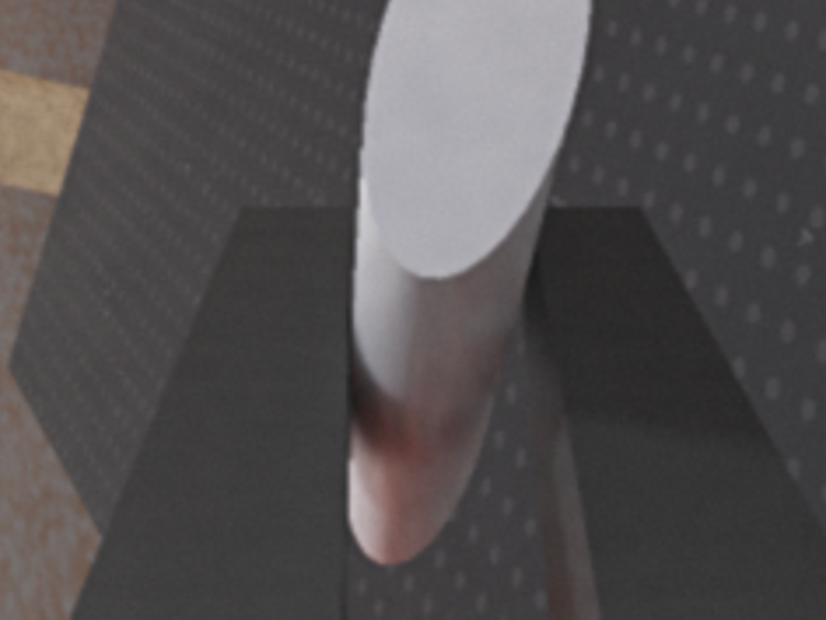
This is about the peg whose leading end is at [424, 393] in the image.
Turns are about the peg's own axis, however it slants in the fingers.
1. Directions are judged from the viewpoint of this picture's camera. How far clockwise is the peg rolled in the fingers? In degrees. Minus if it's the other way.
15.0
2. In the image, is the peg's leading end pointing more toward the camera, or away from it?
Away
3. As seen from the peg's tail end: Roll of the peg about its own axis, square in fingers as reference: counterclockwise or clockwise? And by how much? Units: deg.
15.0 degrees clockwise
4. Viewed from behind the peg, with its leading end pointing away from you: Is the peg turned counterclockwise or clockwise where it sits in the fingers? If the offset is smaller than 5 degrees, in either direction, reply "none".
Clockwise
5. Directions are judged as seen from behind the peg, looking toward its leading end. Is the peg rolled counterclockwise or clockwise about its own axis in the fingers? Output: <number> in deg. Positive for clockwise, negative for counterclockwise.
15.0
